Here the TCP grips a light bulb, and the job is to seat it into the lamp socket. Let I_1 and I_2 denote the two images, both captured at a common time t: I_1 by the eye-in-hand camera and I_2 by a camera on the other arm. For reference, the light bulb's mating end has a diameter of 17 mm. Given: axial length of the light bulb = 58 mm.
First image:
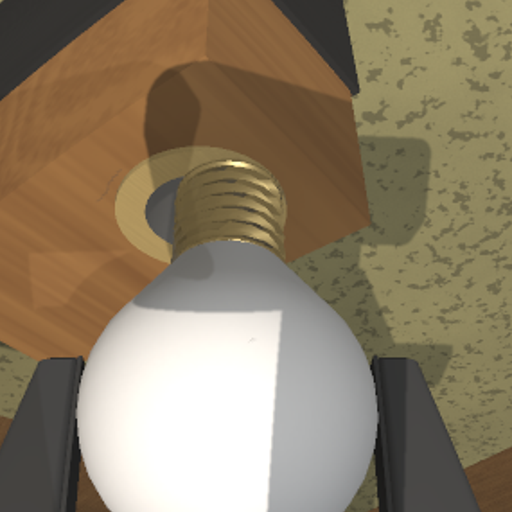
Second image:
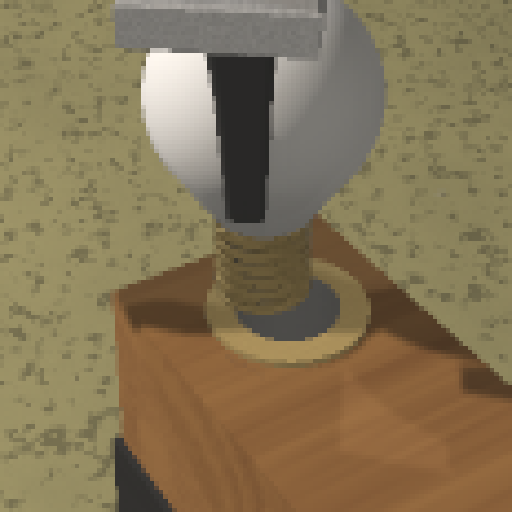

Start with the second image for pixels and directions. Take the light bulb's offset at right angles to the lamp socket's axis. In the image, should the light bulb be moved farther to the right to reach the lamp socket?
Yes
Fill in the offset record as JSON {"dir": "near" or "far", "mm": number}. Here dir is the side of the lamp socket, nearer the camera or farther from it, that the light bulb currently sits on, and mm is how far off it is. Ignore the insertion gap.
{"dir": "far", "mm": 5.0}
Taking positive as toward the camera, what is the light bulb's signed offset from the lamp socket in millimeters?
-5.0 mm
